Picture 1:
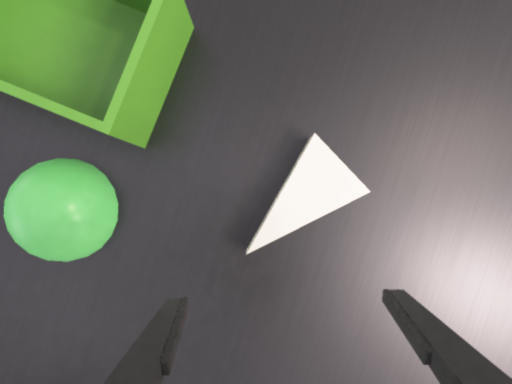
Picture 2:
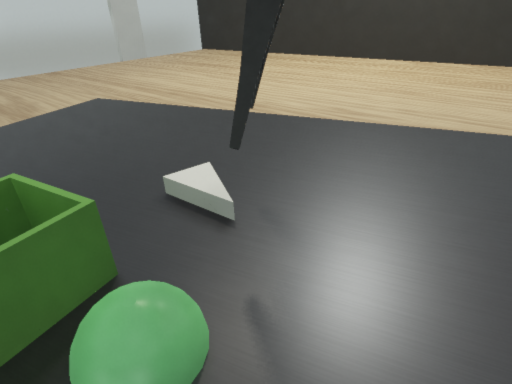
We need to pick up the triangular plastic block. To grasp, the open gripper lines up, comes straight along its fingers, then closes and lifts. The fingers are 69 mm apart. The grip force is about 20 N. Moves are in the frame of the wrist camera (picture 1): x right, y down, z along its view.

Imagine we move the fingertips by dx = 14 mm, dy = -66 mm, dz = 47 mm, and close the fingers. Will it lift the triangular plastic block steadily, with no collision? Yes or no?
No

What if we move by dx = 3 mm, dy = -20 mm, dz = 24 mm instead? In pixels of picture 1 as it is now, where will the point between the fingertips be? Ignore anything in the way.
(287, 235)

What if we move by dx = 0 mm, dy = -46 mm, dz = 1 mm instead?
(285, 170)

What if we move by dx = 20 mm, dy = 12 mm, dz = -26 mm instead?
(364, 372)

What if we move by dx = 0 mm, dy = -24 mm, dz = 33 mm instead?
(279, 223)

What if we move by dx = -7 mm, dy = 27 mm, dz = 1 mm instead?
(266, 372)

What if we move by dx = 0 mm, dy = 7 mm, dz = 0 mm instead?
(285, 319)

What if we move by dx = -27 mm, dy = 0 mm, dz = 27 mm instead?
(218, 279)
